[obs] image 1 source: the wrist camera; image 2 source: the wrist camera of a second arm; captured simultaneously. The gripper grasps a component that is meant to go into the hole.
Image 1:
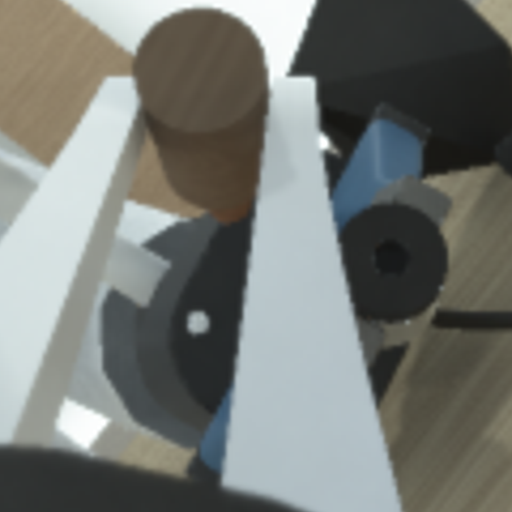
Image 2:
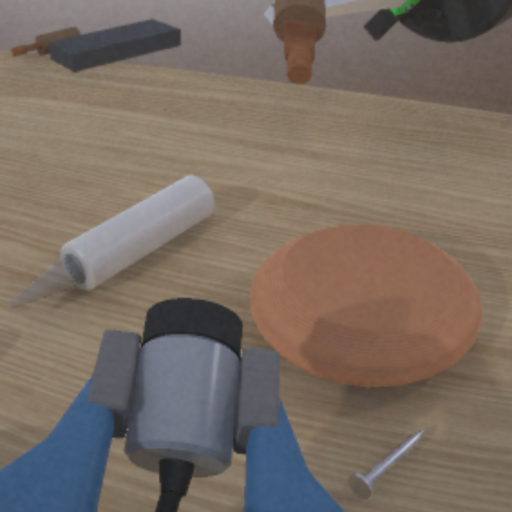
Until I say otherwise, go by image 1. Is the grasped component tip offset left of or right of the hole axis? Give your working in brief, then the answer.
Leading end at [228, 201], hole at [391, 257]
Gap along the axis ≈ 61.0 mm
Pushed straight in, it lands at [249, 299]
Its miss has a component of 141.4 px left
Scale that way ≈ 5.66 px/mm
Offset = 141.4 / 5.66 = 25.0 mm
Answer: Left
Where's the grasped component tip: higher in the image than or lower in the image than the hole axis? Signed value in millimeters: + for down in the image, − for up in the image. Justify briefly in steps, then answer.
Leading end at [228, 201], hole at [391, 257]
Gap along the axis ≈ 61.0 mm
Pushed straight in, it lands at [249, 299]
Its miss has a component of 41.6 px down in the image
Scale that way ≈ 5.53 px/mm
Offset = 41.6 / 5.53 = 7.5 mm
Answer: 7.5
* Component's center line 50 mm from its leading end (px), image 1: [200, 70]
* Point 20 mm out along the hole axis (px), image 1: [396, 228]
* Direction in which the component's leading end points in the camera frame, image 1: [-0.01, 0.33, 0.95]
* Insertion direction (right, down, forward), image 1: [-0.01, 0.33, 0.95]
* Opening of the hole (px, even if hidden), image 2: [194, 323]
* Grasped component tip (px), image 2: [299, 75]
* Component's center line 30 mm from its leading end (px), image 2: [299, 6]
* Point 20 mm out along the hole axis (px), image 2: [204, 246]
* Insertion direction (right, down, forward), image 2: [-0.08, 0.72, -0.68]
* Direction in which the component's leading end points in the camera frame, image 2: [-0.08, 0.72, -0.68]
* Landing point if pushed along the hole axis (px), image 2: [295, 286]
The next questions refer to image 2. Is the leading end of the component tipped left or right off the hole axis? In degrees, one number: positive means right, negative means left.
0
